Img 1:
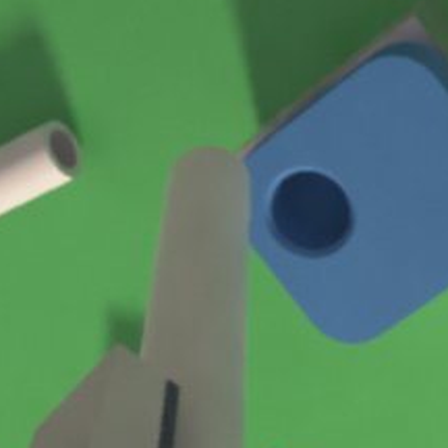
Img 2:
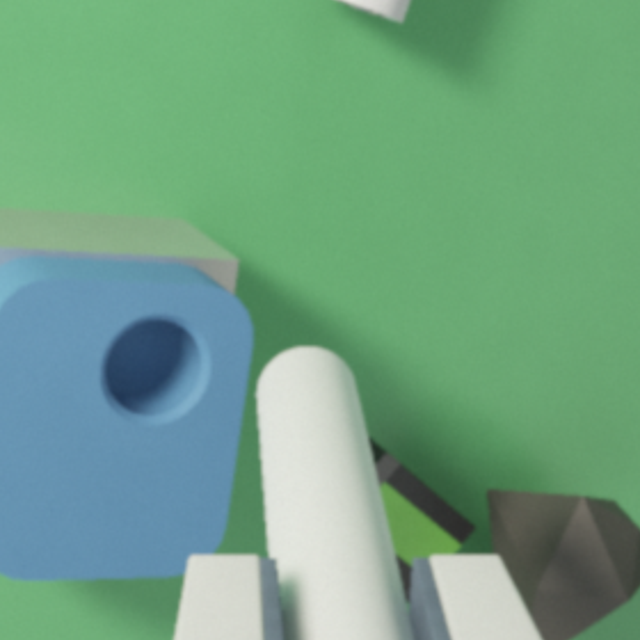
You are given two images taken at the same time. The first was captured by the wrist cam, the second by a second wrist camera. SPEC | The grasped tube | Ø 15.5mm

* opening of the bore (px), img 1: [308, 212]
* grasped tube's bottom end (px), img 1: [209, 182]
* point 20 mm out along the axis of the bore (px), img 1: [284, 248]
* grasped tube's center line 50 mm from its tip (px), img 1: [193, 355]
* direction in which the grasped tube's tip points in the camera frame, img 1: [0.00, -0.34, 0.94]
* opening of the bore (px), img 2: [156, 370]
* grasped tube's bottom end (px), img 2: [306, 393]
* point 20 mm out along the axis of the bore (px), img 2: [194, 411]
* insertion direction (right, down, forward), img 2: [-0.33, -0.43, 0.84]
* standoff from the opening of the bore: 20.7 mm
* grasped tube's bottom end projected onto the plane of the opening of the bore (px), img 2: [260, 353]
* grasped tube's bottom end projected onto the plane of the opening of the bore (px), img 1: [240, 151]
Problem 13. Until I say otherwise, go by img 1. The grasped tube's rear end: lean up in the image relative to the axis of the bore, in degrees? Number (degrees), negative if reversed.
-11
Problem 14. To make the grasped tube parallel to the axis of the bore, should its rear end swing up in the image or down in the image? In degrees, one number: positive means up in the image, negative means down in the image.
11
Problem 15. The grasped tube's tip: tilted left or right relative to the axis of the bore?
left
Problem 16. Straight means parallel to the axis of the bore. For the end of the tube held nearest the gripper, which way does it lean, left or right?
right
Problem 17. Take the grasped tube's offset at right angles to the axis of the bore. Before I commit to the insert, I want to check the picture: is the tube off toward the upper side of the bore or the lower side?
It's off toward the upper side in the picture.
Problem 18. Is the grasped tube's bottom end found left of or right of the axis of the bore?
left
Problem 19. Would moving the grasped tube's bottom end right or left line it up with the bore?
right
